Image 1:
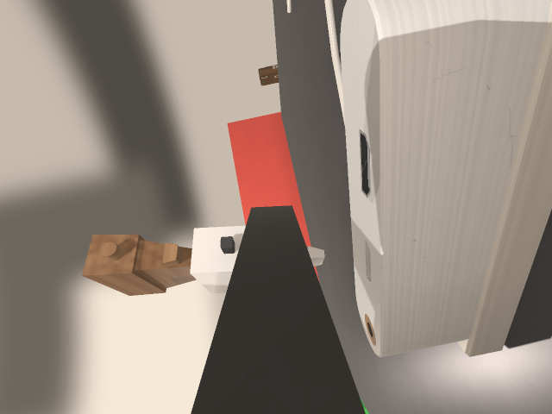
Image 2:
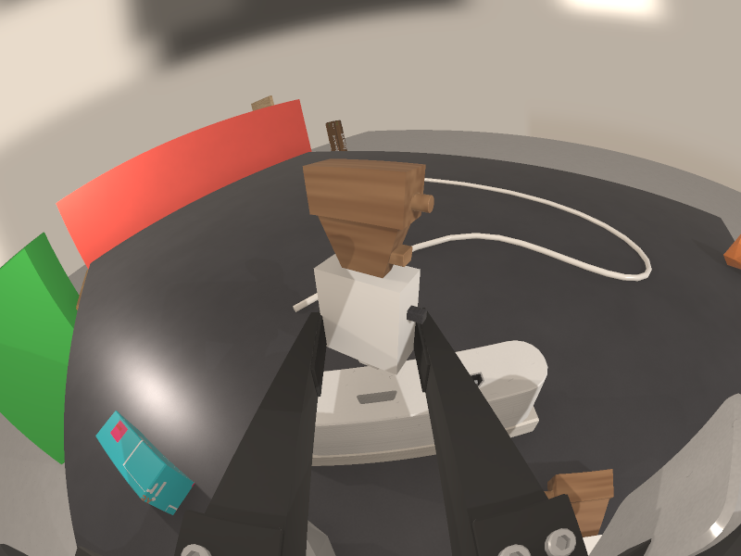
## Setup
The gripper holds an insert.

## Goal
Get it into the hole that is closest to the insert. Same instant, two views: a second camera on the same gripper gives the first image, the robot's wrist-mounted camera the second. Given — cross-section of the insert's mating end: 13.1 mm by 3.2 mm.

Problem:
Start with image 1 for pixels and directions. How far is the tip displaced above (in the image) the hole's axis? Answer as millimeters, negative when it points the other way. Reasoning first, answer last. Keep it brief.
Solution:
Tip at (322, 257), hole at (368, 262)
Gap along the axis ≈ 11.3 mm
Pushed straight in, it lands at (360, 249)
Its miss has a component of 14.2 px up in the image
Scale that way ≈ 3.64 px/mm
Offset = 14.2 / 3.64 = 3.9 mm
Final answer: 3.9

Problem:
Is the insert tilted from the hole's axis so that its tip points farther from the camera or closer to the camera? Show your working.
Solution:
If it were straight, the insert would be seen about 84° from end-on
It's seen about 81° from end-on
Its tail end leans 84 - 81 = 3° closer to the camera, so its tip points farther from the camera
Final answer: farther

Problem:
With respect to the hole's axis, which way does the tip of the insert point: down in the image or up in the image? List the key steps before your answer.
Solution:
Tip at (322, 257)
50 mm back along its center line: (150, 266)
If it were straight, that would be at (155, 292)
The difference has a component of 26.0 px up in the image
At about 3.48 px/mm, that's 26.0 / 3.48 = 7.5 mm
Its tail end leans asin(7.5 / 50) = 9° that way, so its tip points down in the image
Final answer: down

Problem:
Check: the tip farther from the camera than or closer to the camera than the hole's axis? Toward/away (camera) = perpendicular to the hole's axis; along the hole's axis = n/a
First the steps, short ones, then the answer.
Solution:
Image 1: tip at (322, 257), hole at (368, 262)
Image 2: tip at (370, 364), hole at (376, 397)
Let g be the gap along the axis, d the offset away from image 1's camera, and s the offset downward in image 1
s ≈ -3.9 mm
In image 1 it looks 12.0 mm out along the axis: 0.97 g + 0.24 d + 0.01 s = 12.0
In image 2 it looks 11.0 mm out along the axis: 0.55 g + 0.7 d - 0.45 s = 11.0
Solving: g = 11.4 mm, d = 4.3 mm
Final answer: farther

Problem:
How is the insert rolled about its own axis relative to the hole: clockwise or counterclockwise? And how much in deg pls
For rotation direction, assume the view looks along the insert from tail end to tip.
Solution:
clockwise, 32°

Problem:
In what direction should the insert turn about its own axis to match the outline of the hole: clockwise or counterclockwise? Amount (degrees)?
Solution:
counterclockwise, 32°
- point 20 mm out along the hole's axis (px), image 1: (296, 277)
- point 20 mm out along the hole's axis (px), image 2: (366, 361)
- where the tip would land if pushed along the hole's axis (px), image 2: (375, 383)
